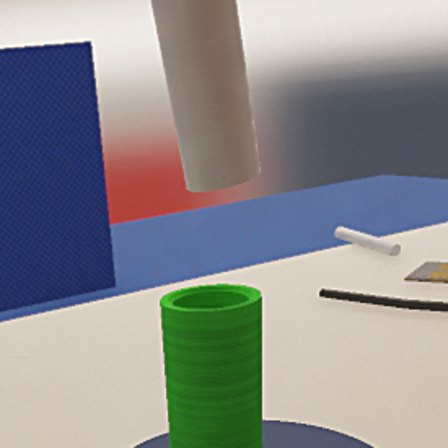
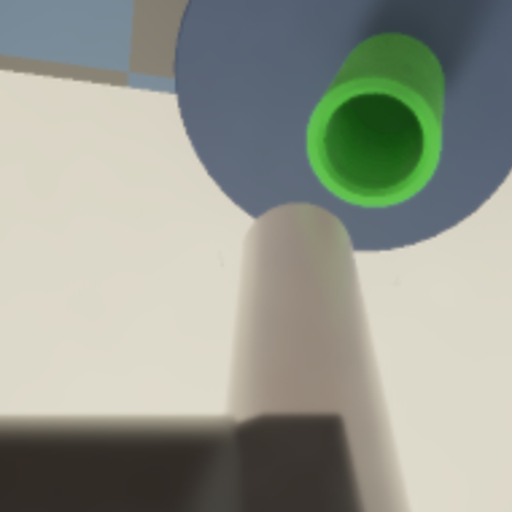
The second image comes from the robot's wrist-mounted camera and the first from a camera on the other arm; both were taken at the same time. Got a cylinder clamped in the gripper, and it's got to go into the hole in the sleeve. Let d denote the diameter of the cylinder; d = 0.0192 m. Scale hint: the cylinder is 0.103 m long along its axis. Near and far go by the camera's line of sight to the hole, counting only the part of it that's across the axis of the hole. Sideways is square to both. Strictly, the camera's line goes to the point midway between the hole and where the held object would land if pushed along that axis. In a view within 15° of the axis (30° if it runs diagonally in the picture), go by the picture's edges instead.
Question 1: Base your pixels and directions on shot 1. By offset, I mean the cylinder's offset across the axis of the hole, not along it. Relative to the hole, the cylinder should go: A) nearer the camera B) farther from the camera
A
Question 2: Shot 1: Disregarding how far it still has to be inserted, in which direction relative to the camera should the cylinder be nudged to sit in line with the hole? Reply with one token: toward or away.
toward
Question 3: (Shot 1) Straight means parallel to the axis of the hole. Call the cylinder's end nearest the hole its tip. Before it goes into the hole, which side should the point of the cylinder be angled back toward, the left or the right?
It should be angled back toward the left.
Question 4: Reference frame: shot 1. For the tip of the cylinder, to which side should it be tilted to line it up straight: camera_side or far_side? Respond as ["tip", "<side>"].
["tip", "camera_side"]
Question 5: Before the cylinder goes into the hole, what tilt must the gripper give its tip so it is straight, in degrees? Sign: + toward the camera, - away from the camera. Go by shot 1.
+6°
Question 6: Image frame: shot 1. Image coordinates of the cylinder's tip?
(223, 179)
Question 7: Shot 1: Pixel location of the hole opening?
(210, 296)
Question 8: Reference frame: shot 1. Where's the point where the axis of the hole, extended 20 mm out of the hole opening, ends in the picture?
(207, 214)
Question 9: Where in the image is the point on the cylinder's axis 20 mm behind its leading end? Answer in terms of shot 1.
(209, 94)
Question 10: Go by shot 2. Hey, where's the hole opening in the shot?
(373, 143)
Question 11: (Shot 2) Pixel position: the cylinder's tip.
(296, 256)
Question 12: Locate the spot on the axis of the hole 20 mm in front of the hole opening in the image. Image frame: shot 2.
(364, 172)
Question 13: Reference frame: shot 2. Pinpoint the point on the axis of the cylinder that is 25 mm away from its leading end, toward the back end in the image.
(300, 313)
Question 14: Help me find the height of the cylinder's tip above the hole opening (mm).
25.6
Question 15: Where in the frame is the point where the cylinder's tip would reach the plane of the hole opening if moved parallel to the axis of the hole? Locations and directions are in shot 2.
(317, 209)
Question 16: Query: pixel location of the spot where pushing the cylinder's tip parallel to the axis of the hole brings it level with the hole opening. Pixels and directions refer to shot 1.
(226, 279)
